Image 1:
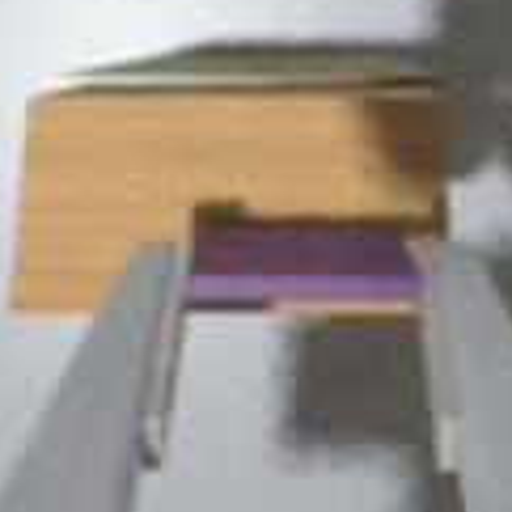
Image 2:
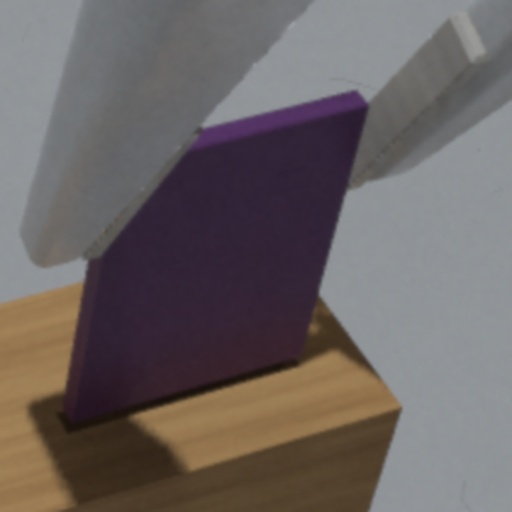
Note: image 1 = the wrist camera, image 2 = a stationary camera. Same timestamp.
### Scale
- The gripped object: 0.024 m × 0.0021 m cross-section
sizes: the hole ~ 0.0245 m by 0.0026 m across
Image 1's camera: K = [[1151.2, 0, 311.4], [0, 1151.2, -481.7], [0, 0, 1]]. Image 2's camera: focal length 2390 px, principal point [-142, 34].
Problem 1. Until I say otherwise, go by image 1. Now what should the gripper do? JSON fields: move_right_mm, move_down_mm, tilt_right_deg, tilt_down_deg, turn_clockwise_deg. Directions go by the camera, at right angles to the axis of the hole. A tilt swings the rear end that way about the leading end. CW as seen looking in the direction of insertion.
{"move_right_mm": 0.0, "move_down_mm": -0.2, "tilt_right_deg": 0, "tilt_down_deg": 0, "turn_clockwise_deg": 0}
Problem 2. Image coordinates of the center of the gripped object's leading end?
[304, 235]
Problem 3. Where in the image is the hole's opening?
[304, 231]
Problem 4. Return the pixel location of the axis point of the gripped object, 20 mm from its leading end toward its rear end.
[303, 265]
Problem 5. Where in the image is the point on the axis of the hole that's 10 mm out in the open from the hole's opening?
[303, 245]
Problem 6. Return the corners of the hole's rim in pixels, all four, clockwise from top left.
[208, 219], [399, 219], [400, 243], [208, 243]
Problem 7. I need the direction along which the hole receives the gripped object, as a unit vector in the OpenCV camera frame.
[0.00, 0.40, 0.92]
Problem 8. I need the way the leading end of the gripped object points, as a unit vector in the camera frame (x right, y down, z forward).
[0.00, 0.40, 0.92]
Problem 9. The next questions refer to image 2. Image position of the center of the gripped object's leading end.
[183, 381]
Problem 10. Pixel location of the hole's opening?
[179, 389]
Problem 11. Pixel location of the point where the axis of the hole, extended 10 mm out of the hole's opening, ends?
[196, 315]
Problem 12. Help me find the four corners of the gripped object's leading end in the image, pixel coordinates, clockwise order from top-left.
[61, 407], [289, 341], [301, 357], [71, 424]
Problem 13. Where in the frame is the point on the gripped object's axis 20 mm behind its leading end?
[217, 228]
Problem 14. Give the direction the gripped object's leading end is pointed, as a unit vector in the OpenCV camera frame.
[-0.06, 0.76, 0.65]
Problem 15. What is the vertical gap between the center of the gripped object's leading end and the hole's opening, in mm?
1.3
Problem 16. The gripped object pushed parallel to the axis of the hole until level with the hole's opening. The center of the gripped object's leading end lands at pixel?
[181, 391]
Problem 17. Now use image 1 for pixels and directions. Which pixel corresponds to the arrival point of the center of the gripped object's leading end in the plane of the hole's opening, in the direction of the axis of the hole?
[304, 233]
